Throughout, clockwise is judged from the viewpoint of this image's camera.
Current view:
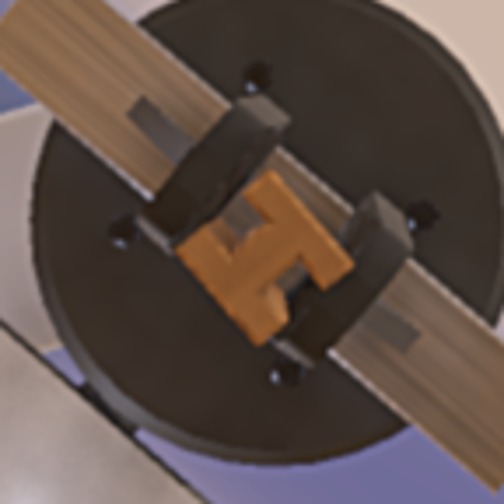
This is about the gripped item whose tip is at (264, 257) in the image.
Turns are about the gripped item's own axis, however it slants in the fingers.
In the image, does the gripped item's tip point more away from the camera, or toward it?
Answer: toward

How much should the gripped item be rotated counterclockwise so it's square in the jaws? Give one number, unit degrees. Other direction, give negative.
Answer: 9

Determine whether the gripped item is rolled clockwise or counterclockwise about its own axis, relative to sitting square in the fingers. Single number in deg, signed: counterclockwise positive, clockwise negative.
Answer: -9
